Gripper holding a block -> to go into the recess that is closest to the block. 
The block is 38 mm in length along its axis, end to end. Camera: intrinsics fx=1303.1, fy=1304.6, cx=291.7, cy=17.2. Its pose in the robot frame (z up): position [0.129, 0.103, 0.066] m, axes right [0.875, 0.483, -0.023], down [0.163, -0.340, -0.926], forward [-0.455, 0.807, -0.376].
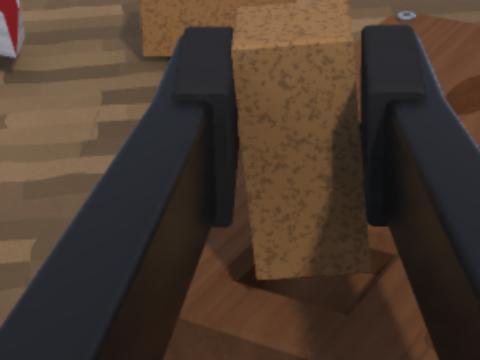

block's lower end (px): [313, 249]
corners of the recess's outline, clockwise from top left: [234, 273], [292, 216], [395, 244], [342, 305]
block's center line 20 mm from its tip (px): [302, 134]
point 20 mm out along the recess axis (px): [314, 147]
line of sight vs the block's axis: 60.0°
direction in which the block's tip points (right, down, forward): [0.09, 0.94, 0.34]
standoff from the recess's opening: 3.9 mm
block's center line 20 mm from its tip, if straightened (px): [311, 135]
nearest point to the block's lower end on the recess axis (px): [315, 237]
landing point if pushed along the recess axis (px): [313, 270]
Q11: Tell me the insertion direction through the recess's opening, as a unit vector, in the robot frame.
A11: [0.00, 0.00, -1.00]
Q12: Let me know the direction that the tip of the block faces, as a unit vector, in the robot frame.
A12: [0.08, 0.00, -1.00]
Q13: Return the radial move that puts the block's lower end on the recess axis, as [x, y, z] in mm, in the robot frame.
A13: [-1.3, 3.3, 0.0]
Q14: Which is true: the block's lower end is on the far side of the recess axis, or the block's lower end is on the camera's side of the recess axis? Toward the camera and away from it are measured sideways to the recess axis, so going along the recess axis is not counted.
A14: camera's side
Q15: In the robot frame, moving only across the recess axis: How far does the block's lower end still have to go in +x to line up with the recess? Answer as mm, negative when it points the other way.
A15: -1.3
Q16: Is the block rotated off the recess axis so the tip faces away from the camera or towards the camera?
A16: towards
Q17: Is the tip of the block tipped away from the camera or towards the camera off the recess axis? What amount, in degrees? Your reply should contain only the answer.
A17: 2.1° towards
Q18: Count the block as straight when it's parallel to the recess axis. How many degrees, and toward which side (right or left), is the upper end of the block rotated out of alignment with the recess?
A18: 3.8° to the left
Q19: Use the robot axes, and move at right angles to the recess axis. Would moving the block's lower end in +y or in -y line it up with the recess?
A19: +y
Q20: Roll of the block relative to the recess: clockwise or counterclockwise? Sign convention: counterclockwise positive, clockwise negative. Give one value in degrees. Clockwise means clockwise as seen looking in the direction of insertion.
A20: 28.7
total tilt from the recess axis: 4.3°
